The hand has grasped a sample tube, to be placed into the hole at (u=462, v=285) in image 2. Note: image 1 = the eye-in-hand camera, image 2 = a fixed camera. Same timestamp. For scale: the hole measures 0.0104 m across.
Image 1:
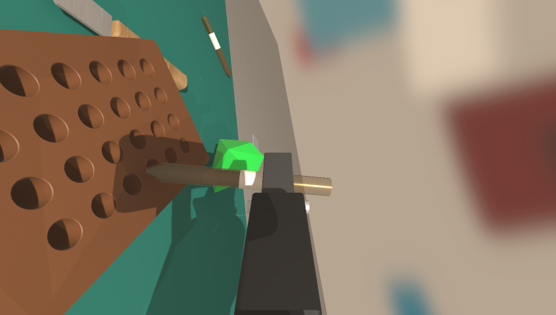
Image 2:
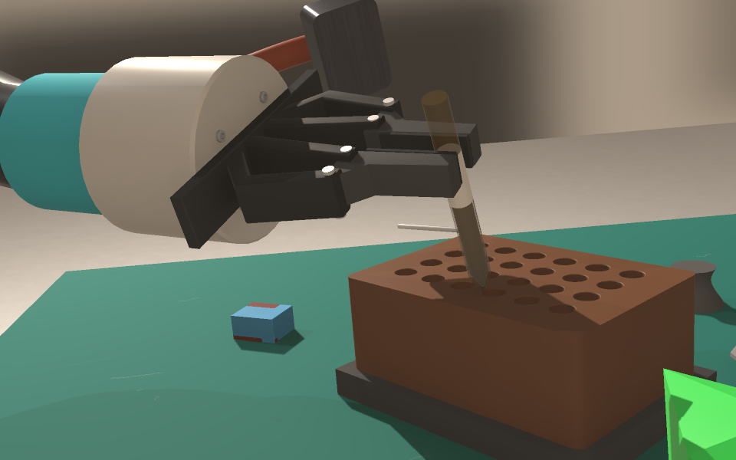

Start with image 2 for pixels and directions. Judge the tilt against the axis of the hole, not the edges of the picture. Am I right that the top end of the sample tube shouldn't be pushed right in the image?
No

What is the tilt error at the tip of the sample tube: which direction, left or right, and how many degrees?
Right, 9°

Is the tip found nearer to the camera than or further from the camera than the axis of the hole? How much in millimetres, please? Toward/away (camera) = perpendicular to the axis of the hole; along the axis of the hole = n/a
nearer, 5 mm

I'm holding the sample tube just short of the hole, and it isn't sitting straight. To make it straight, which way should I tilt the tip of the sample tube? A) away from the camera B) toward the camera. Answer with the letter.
B

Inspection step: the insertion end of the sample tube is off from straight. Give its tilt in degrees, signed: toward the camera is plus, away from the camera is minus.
-26°

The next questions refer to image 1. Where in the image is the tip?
(144, 170)

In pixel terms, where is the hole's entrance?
(133, 184)

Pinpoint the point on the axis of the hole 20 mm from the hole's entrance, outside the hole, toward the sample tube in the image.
(168, 175)

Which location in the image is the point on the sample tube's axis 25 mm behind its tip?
(195, 175)

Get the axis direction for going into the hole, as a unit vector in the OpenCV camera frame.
[-0.94, 0.23, 0.24]

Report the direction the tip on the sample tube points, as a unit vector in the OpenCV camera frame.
[-0.99, -0.10, -0.08]

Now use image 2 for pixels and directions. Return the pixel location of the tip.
(483, 286)

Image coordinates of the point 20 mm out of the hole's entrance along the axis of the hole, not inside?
(459, 240)

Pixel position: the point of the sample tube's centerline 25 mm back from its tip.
(471, 243)

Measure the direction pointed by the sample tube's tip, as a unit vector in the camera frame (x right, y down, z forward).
[0.26, 0.75, 0.61]

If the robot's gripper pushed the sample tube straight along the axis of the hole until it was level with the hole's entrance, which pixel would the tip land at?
(483, 287)

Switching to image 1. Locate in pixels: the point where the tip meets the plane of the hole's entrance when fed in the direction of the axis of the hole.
(143, 170)

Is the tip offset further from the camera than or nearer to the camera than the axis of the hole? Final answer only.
further

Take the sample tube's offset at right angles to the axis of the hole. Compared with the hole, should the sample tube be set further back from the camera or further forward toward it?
Further forward

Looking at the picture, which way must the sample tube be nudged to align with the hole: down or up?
Down
